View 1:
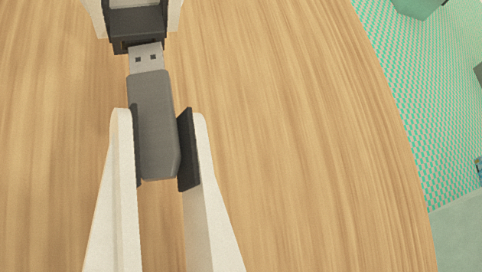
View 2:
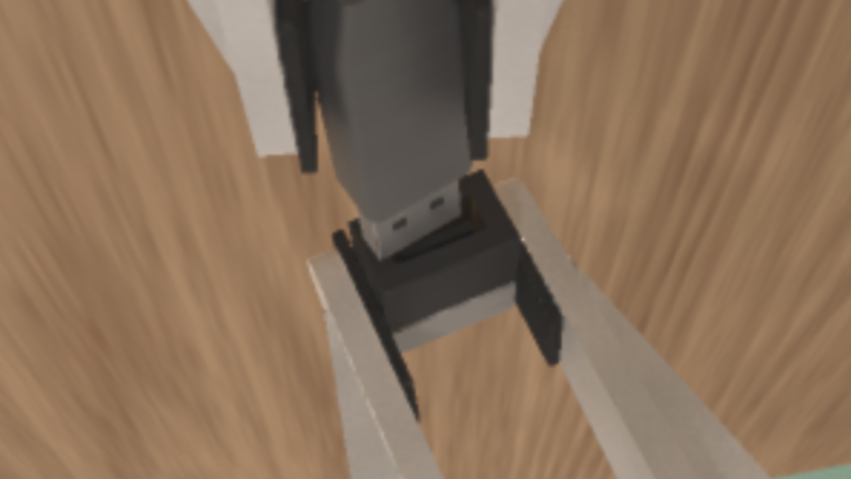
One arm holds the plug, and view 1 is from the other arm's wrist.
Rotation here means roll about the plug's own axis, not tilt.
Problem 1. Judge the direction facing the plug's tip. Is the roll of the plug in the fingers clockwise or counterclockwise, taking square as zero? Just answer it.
clockwise

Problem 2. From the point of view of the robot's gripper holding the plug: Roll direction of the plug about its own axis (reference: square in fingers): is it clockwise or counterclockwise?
counterclockwise
